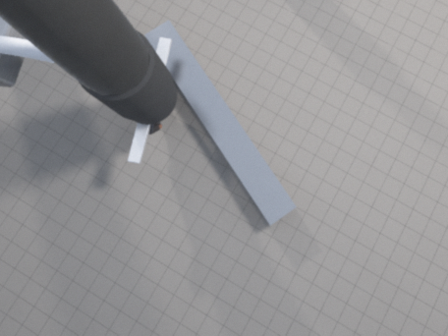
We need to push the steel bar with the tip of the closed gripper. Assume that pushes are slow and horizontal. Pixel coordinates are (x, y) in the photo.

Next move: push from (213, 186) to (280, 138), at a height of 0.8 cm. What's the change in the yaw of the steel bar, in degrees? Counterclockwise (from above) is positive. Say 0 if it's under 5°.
33
